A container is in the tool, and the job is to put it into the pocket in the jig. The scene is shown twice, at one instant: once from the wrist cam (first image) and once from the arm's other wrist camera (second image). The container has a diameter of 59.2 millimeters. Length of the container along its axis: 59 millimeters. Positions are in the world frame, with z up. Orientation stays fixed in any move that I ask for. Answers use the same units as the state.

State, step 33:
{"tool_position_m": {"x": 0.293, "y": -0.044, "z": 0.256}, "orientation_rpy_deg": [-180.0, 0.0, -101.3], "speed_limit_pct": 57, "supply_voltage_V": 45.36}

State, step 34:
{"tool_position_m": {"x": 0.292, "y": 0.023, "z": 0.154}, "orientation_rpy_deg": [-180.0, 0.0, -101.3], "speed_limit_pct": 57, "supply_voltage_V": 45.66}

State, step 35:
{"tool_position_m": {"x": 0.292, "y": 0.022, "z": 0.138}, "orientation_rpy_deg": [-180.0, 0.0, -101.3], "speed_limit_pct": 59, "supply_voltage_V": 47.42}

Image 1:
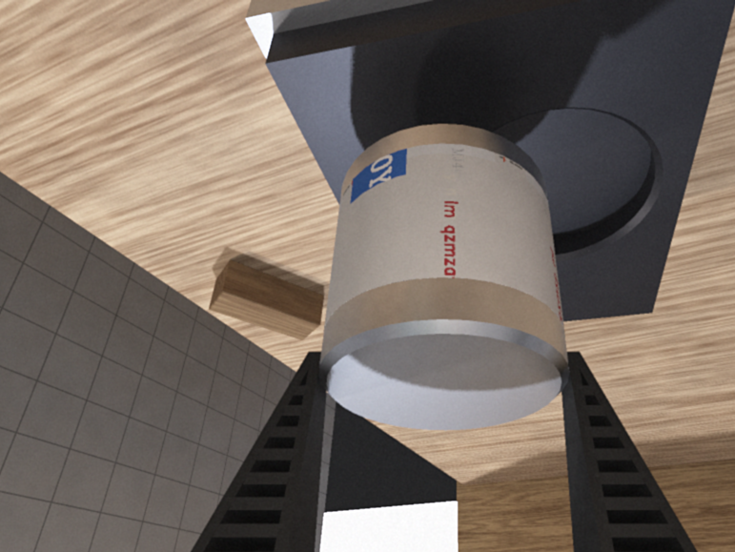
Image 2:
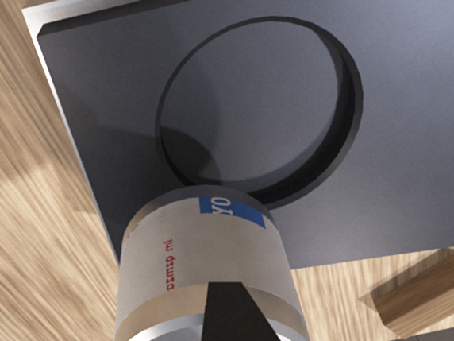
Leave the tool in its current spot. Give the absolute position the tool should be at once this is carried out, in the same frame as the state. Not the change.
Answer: {"x": 0.292, "y": 0.022, "z": 0.138}
